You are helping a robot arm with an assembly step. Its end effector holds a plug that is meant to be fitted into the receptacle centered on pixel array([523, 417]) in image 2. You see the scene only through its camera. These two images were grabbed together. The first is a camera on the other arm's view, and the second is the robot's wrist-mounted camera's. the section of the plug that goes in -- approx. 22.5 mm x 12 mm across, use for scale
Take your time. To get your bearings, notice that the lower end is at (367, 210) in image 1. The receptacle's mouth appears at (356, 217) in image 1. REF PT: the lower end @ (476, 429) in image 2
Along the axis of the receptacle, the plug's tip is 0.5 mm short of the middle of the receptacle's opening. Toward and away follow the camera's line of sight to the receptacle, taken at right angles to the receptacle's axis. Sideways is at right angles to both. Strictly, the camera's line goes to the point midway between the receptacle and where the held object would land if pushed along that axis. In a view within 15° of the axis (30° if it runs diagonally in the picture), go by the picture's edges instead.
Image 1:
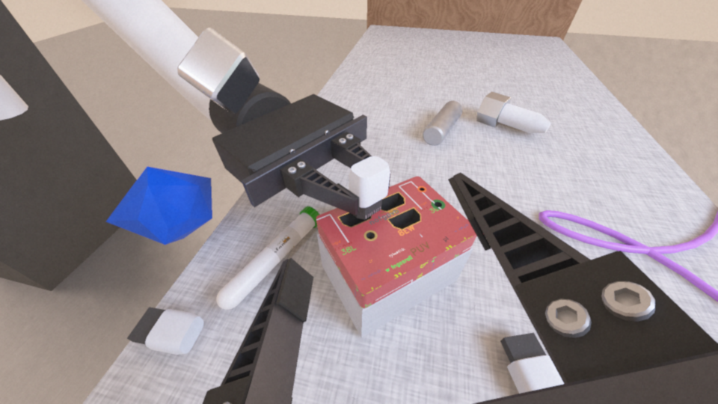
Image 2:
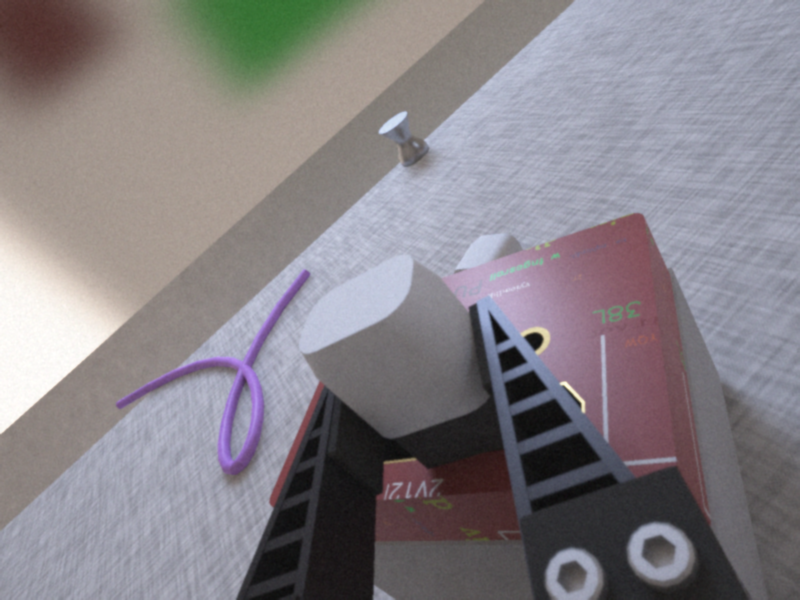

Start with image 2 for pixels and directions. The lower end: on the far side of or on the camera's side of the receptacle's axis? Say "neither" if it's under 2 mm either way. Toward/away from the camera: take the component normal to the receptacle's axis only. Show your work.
Image 2: lower end at (476, 429), receptacle at (523, 417)
Image 1: lower end at (367, 210), receptacle at (356, 217)
Let g be the gap along the axis, d the offset away from image 2's camera, and s the offset to the right in image 2
s ≈ -8.8 mm
In image 2 it looks 3.8 mm out along the axis: 0.68 g + 0.73 d + 0.04 s = 3.8
In image 1 it looks 5.1 mm out along the axis: 0.66 g - 0.27 d - 0.7 s = 5.1
Solving: g = 0.5 mm, d = 5.2 mm
Answer: far side
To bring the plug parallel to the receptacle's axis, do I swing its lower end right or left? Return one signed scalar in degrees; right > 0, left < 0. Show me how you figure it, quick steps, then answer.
Lower end at (476, 429)
30 mm back along its center line: (388, 338)
If it were straight, that would be at (392, 336)
The difference has a component of 4.4 px left
At about 5.73 px/mm, that's 4.4 / 5.73 = 0.8 mm
Its rear end leans asin(0.8 / 30) = 2° that way, so its lower end points right
Answer: -2
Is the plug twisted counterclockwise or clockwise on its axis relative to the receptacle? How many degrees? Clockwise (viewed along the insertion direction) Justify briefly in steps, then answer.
Across its lower end, its midline runs from (430, 444) to (527, 413)
Matched to the receptacle, that would run from (431, 436) to (527, 421)
So it's rolled about 10° counterclockwise
Answer: 10 deg counterclockwise
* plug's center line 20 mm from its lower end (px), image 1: (368, 189)
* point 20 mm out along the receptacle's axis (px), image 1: (356, 197)
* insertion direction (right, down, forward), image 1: [0.00, 0.70, 0.71]
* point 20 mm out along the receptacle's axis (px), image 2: (473, 354)
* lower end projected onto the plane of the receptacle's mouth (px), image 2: (477, 431)
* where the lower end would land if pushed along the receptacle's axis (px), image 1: (367, 210)
